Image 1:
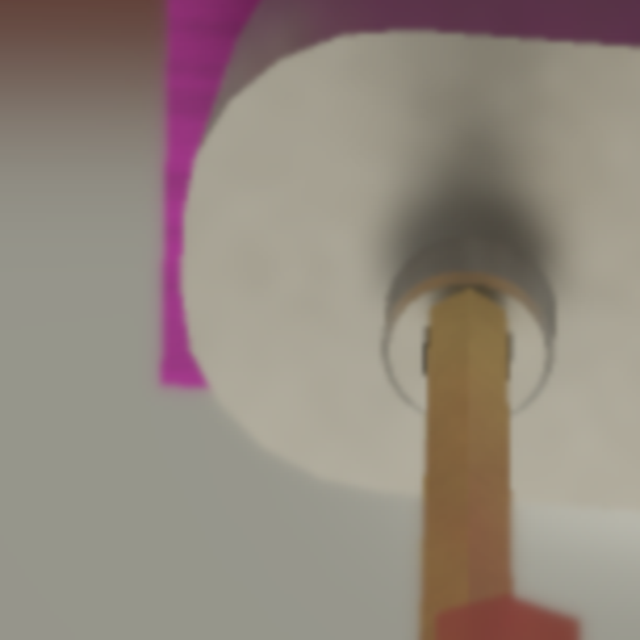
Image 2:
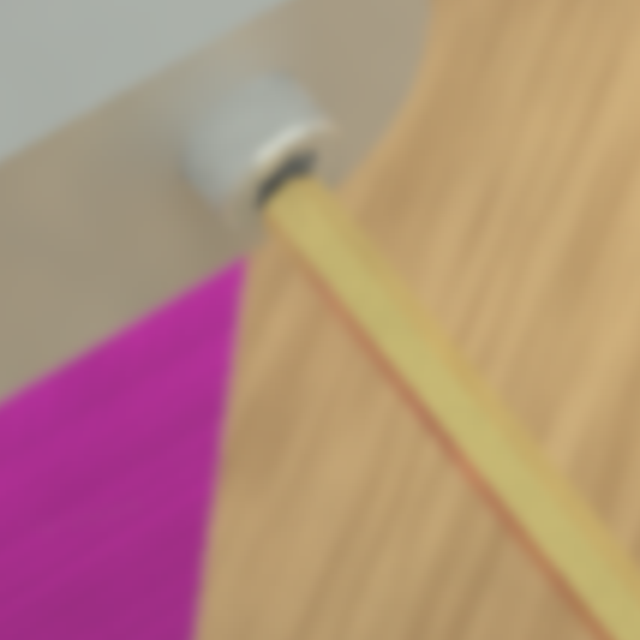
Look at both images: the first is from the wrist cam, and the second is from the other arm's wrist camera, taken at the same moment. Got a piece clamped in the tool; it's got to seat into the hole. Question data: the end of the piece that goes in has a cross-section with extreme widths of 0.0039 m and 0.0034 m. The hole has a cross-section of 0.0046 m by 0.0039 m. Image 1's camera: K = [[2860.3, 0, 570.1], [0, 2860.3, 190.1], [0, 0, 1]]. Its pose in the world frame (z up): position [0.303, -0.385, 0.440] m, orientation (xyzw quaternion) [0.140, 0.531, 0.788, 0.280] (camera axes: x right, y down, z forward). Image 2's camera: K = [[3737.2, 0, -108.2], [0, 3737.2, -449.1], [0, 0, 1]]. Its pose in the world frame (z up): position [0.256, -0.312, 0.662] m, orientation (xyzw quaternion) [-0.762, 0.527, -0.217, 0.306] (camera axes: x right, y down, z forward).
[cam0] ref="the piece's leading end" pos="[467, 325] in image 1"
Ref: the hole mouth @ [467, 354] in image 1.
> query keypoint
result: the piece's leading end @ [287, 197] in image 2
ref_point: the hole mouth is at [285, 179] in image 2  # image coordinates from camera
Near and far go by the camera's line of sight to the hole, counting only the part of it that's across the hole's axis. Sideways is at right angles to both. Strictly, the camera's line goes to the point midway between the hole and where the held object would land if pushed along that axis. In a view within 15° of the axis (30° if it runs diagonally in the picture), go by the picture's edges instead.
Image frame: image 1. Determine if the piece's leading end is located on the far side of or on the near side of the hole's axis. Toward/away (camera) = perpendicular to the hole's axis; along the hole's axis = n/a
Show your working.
Image 1: leading end at [467, 325], hole at [467, 354]
Image 2: leading end at [287, 197], hole at [285, 179]
Let g be the gap along the axis, d the offset away from image 1's camera, and s the offset to the right in image 1
s ≈ -0.1 mm
In image 1 it looks -1.2 mm out along the axis: 0.45 g + 0.89 d = -1.2
In image 2 it looks 0.8 mm out along the axis: 0.91 g - 0.36 d - 0.19 s = 0.8
Solving: g = 0.3 mm, d = -1.5 mm
Answer: near side
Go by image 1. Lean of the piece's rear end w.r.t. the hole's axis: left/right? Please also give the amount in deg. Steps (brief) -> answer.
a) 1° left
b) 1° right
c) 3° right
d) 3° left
Leading end at [467, 325]
20 mm back along its center line: [466, 559]
If it were straight, that would be at [442, 559]
The difference has a component of 23.7 px right
At about 26.51 px/mm, that's 23.7 / 26.51 = 0.9 mm
Its rear end leans asin(0.9 / 20) = 3° that way, so its leading end points left
Answer: c
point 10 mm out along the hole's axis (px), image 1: [455, 463]
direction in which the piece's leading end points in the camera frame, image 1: [-0.03, -0.40, 0.92]
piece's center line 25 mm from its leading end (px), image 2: [584, 564]
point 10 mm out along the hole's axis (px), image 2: [407, 315]
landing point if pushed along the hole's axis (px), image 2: [284, 194]
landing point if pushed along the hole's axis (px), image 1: [467, 323]
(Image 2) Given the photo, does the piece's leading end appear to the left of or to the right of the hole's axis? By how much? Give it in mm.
left, 0.6 mm
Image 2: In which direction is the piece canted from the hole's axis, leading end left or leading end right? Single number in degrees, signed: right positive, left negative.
2
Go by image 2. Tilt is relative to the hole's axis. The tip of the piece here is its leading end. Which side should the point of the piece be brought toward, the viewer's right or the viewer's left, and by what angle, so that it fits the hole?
The viewer's left, 2°
